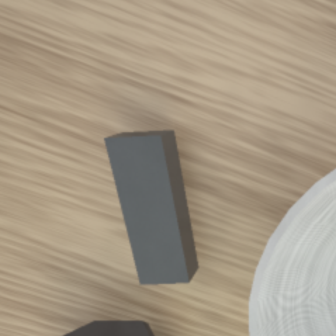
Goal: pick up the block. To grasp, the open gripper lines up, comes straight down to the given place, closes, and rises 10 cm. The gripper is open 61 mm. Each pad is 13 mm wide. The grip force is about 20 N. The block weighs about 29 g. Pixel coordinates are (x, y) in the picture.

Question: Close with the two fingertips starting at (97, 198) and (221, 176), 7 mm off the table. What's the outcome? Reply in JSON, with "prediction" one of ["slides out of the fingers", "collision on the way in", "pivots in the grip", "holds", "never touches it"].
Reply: {"prediction": "holds"}
